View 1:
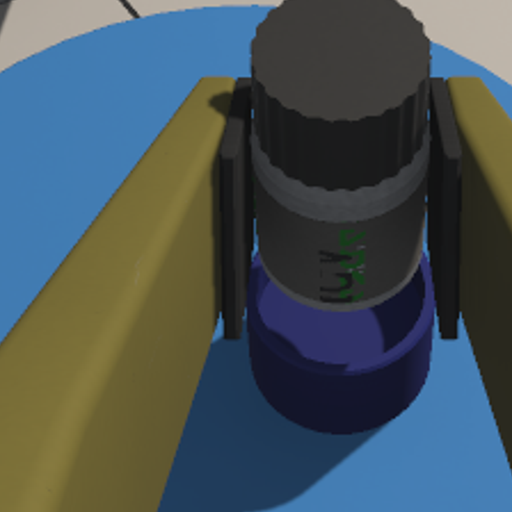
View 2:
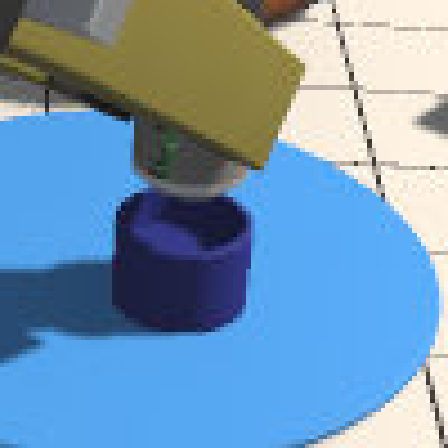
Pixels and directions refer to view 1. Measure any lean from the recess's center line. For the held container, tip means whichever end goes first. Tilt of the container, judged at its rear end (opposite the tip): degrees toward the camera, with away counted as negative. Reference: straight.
-2°
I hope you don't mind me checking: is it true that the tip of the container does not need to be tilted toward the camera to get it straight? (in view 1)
Yes
